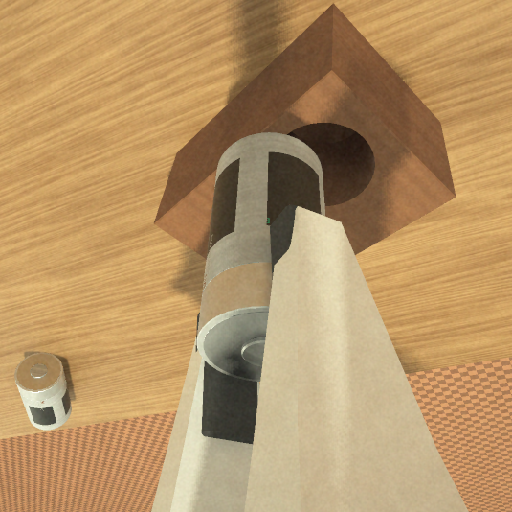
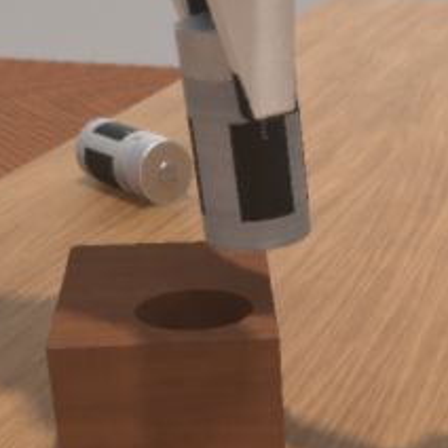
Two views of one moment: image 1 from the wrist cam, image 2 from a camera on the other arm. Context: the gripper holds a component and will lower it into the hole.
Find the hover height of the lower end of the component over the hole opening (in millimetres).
18.0
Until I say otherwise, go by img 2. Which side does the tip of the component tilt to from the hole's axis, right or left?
Right
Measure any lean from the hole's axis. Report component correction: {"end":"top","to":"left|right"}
{"end":"top","to":"right"}
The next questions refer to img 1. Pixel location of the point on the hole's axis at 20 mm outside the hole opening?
(320, 215)
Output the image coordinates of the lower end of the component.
(269, 176)
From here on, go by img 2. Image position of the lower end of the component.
(258, 233)
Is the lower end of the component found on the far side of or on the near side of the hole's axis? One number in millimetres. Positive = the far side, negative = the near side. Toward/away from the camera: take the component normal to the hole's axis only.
+1.8
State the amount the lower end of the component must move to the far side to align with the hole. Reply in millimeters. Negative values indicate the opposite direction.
-1.8
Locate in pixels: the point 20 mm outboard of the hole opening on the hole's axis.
(187, 230)
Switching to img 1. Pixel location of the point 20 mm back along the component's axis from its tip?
(268, 234)
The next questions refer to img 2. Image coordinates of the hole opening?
(194, 309)
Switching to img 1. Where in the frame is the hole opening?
(322, 167)
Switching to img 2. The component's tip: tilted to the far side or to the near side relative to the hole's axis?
Far side
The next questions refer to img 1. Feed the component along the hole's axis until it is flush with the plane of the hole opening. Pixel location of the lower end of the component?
(275, 133)
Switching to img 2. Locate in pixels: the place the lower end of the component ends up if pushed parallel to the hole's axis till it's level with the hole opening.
(262, 303)
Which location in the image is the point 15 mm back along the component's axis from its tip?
(251, 173)
